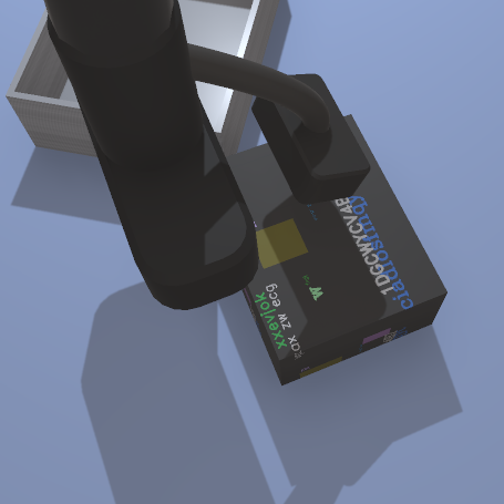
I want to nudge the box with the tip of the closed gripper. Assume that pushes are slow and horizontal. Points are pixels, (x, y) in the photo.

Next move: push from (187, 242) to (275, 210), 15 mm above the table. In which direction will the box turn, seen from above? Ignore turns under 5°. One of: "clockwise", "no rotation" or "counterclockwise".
clockwise

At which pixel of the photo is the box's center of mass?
(317, 246)

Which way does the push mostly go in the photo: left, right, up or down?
right
